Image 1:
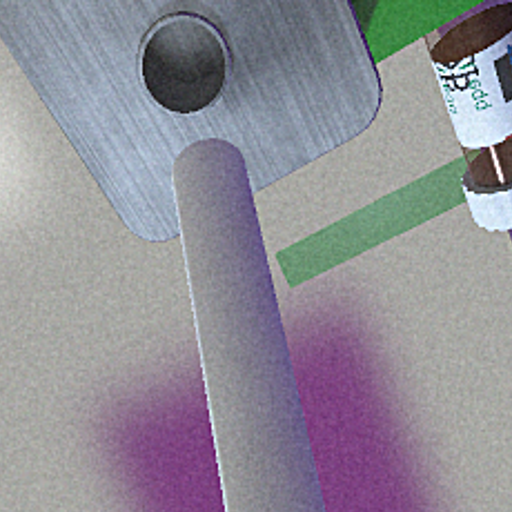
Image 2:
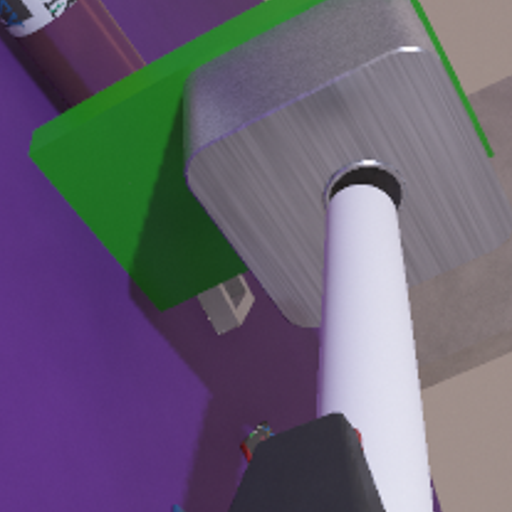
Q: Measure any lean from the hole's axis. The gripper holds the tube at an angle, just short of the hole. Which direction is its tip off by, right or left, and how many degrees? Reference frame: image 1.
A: Left, 10 degrees
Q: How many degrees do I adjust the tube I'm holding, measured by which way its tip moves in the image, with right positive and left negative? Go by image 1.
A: 10°
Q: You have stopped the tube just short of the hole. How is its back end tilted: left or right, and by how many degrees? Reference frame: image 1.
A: Right, 10°
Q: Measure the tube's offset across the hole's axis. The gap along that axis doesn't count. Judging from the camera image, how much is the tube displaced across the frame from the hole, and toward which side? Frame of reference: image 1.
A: 6.9 mm toward the right
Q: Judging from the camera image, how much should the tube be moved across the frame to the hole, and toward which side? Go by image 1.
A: 6.9 mm toward the left
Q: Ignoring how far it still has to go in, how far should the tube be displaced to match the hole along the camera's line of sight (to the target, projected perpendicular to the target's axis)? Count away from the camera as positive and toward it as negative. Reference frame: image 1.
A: -10.9 mm
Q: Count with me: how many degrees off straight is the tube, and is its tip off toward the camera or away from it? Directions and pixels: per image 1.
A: 13 degrees, toward the camera.
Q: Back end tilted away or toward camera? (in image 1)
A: away
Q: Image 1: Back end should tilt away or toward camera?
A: toward
